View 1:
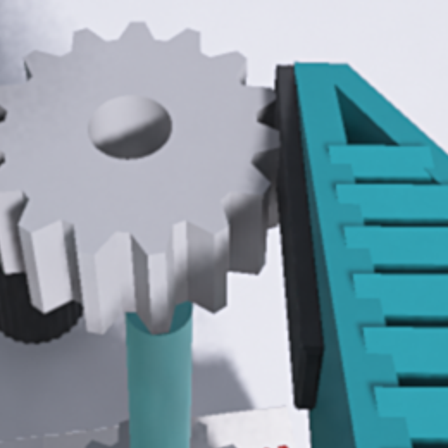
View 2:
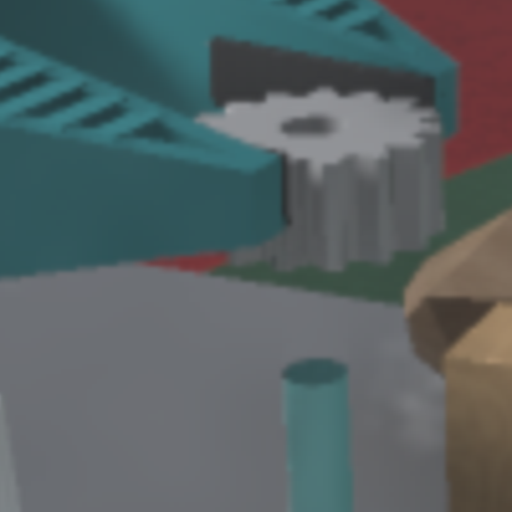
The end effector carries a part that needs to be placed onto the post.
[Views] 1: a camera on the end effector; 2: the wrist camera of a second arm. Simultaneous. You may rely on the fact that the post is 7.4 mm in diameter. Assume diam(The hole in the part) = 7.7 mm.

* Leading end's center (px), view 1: x=135, y=207
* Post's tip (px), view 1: x=159, y=305
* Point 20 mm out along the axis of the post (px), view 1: x=158, y=182
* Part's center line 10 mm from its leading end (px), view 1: x=131, y=139
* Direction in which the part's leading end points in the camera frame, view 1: [0.02, 0.76, 0.64]
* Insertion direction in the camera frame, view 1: [0.00, 0.78, 0.63]
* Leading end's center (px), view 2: x=318, y=228
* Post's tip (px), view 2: x=315, y=371
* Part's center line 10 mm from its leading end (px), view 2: x=314, y=141
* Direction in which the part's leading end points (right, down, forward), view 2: [0.04, 0.92, 0.38]
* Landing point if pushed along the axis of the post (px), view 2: x=325, y=364
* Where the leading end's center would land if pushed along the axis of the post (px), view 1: x=138, y=306
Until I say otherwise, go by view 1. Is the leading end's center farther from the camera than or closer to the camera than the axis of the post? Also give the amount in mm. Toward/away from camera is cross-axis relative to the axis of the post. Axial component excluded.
0 mm
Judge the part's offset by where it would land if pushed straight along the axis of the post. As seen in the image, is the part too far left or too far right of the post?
Too far left
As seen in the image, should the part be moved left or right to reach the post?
Right
